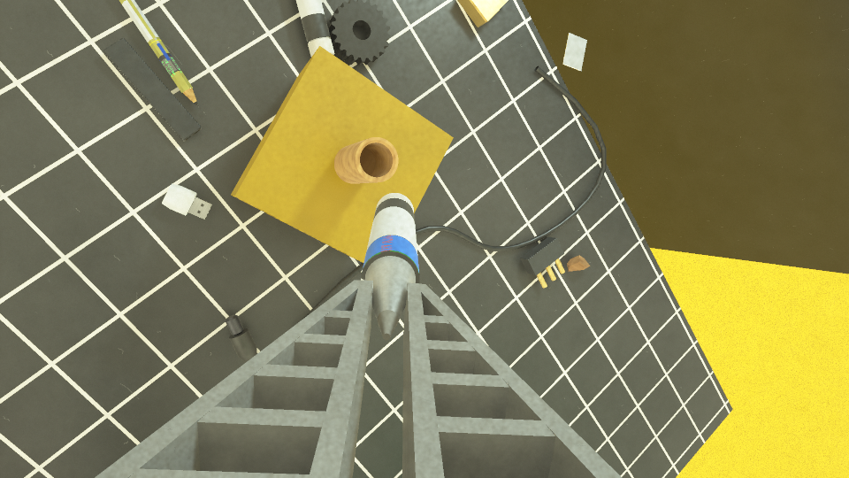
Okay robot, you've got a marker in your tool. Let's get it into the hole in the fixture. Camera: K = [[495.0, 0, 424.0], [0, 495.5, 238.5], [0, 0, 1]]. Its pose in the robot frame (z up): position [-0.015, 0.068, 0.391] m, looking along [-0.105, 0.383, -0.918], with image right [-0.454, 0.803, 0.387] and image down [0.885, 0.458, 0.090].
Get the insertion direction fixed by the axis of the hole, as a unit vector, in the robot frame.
[0.00, 0.00, -1.00]

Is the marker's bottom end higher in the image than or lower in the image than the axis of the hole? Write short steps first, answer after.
Leading end at (394, 210), hole at (377, 159)
Gap along the axis ≈ 34.0 mm
Pushed straight in, it lands at (373, 208)
Its miss has a component of 48.5 px down in the image
Scale that way ≈ 1.91 px/mm
Offset = 48.5 / 1.91 = 25.4 mm
=> Lower

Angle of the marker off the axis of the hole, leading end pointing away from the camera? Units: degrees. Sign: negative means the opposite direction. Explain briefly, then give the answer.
Leading end at (394, 210)
50 mm back along its center line: (392, 242)
If it were straight, that would be at (439, 215)
The difference has a component of 43.5 px towards the camera
At about 2.5 px/mm, that's 43.5 / 2.5 = 17.4 mm
Its rear end leans asin(17.4 / 50) = 20° that way, so its leading end points away from the camera
=> 20

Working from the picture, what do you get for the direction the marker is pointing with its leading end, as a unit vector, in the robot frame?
[-0.34, 0.20, -0.92]

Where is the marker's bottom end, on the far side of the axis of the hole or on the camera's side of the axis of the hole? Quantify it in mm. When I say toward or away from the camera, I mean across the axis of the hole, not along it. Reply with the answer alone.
3.3 mm to the camera's side

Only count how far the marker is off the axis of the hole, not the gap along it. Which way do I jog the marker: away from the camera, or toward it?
away

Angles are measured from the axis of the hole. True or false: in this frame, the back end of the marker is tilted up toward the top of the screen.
False

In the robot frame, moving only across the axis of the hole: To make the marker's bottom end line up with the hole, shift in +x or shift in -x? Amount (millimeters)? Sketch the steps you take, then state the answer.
Move down in the image ≈ -25.4 mm, along [0.85, 0.53, 0.00]
Move away from the camera ≈ 3.3 mm, along [-0.53, 0.85, 0.00]
x: -25.4 × 0.85 + 3.3 × -0.53 = -23.3 mm
=> 23.3 mm -x

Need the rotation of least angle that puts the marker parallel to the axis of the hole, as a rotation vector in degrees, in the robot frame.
[-12, -20, 0]
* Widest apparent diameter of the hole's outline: 35 px
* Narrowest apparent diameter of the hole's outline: 33 px
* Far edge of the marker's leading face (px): (411, 211)
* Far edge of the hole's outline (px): (393, 159)
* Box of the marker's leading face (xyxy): [378, 194, 411, 226]
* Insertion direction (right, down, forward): [-0.39, -0.09, 0.92]
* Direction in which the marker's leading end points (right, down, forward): [-0.04, -0.29, 0.96]
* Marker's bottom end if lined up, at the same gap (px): (399, 155)
